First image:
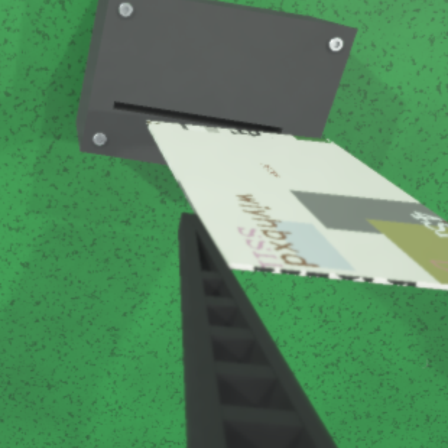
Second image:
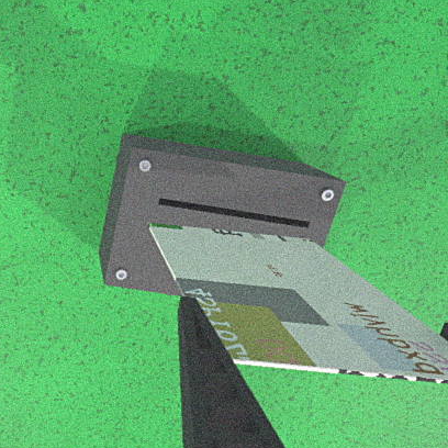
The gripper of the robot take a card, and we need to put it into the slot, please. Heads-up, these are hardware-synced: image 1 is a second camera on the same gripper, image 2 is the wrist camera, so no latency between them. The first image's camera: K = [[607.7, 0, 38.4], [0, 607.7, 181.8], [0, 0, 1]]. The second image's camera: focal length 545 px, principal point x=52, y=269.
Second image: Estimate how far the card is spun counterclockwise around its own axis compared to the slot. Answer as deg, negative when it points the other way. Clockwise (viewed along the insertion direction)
+3
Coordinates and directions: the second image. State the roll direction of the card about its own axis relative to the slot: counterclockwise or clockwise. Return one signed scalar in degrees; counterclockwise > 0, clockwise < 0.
+3
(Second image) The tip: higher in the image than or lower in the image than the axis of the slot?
lower
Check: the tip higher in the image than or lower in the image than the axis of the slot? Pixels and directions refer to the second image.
lower
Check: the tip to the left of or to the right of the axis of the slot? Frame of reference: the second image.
left
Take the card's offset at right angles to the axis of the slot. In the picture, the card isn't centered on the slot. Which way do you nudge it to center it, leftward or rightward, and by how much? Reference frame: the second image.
Rightward, 7 mm
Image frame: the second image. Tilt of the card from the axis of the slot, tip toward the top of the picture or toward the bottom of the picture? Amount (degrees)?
0 deg
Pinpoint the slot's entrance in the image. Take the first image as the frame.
x=198, y=118
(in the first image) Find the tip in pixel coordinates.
x=237, y=131
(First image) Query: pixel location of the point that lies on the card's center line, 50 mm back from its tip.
x=303, y=196
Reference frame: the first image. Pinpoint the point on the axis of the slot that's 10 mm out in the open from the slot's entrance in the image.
x=205, y=127
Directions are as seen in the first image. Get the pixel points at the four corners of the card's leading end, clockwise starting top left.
x=151, y=120, x=323, y=138, x=322, y=141, x=150, y=123
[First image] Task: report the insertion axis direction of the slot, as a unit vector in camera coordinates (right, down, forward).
[0.02, -0.36, 0.93]
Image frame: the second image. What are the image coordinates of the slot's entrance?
x=234, y=213
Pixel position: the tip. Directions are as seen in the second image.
x=228, y=232
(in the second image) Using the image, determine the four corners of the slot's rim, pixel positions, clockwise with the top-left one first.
x=159, y=197, x=310, y=221, x=308, y=228, x=158, y=204
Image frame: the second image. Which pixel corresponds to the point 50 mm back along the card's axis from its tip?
x=286, y=293
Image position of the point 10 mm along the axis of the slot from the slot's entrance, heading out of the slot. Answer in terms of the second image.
x=242, y=221
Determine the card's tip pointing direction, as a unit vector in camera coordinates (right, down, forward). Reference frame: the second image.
[0.02, -0.36, 0.93]
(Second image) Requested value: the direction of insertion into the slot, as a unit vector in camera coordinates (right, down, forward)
[0.02, -0.36, 0.93]
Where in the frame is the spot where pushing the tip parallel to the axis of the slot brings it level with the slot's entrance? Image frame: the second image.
x=214, y=216
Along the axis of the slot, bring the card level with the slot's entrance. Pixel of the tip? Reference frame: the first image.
x=220, y=114
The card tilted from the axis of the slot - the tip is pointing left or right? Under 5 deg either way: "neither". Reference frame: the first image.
neither
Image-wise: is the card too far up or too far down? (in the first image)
Too far up
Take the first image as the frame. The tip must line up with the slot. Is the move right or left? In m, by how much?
left, 0.007 m
